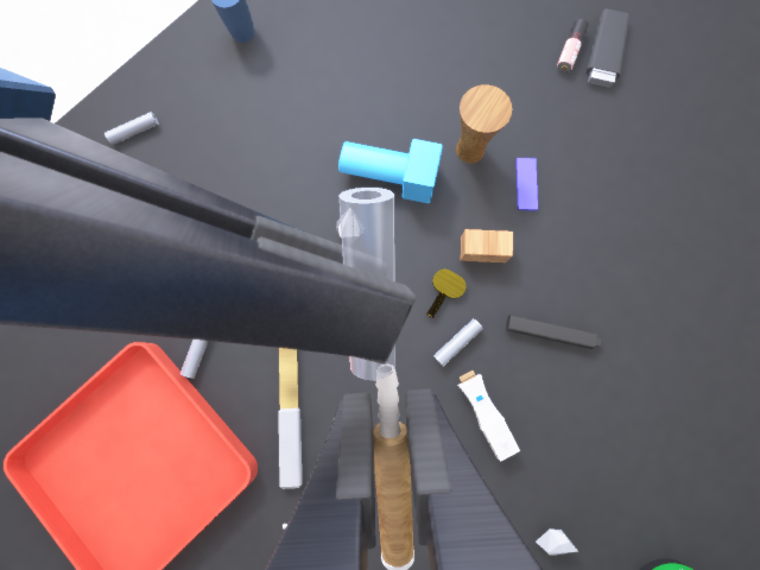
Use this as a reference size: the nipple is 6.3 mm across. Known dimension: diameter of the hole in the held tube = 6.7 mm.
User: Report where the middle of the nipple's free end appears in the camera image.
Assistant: (386, 368)
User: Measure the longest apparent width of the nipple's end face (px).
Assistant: 18 px
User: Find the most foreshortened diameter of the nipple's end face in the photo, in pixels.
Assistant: 10 px
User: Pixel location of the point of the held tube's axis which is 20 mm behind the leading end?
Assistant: (370, 302)
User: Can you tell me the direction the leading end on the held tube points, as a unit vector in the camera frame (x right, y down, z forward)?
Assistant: [0.02, 0.88, 0.47]
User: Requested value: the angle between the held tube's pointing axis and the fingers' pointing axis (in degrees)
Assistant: 63 degrees
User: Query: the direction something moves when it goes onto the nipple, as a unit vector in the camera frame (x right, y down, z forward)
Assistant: [0.06, 0.93, 0.38]
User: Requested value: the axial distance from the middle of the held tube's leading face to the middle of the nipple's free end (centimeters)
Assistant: 0.24 cm
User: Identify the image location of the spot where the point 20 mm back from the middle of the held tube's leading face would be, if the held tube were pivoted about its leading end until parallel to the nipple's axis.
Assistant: (367, 299)
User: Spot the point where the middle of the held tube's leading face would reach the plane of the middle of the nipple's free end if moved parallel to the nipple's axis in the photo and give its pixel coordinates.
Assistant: (373, 373)
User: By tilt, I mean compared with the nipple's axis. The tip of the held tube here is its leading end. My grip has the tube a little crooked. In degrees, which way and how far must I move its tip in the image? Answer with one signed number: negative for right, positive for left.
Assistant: -2°
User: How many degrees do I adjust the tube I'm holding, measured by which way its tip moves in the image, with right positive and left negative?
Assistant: 2°
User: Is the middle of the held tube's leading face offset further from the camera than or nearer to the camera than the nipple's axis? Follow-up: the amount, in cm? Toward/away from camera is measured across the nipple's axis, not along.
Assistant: Nearer, 0.20 cm
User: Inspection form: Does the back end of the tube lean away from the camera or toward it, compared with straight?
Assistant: The back end leans 6° toward the camera.
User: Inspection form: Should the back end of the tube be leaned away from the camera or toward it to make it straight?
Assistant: The back end should be leaned 6° away from the camera.
